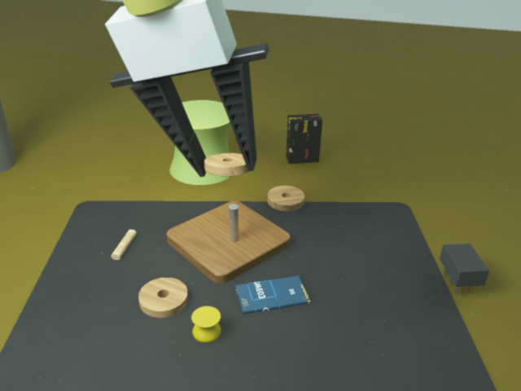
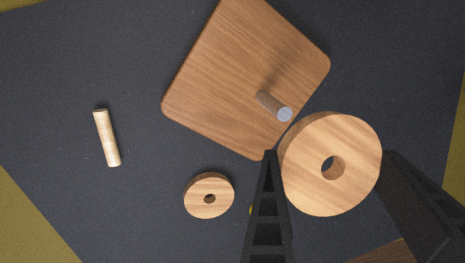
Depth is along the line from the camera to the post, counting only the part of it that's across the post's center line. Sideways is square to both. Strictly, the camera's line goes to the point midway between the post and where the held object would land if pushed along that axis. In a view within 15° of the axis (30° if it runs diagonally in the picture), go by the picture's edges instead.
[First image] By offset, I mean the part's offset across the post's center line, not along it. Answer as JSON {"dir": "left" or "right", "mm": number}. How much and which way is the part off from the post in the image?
{"dir": "left", "mm": 4}
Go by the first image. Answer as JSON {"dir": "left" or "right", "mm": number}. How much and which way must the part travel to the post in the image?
{"dir": "right", "mm": 4}
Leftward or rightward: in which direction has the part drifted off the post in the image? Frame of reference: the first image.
Leftward
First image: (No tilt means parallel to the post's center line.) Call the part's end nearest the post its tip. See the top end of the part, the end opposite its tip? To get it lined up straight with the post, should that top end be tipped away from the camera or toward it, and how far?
Toward the camera, 11.2 degrees.
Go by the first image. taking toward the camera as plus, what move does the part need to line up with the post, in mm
-4 mm
